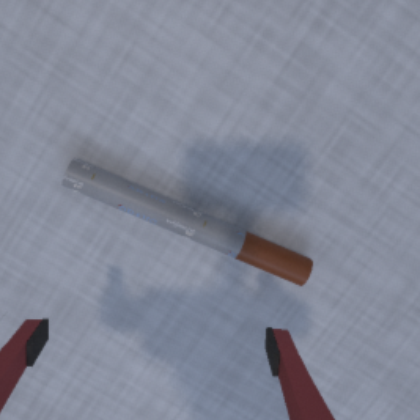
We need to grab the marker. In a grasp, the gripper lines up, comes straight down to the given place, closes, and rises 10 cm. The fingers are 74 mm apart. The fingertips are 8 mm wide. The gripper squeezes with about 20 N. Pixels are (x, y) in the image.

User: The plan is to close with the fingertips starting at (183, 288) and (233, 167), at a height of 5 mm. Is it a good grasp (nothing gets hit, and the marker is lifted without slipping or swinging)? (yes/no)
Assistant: yes
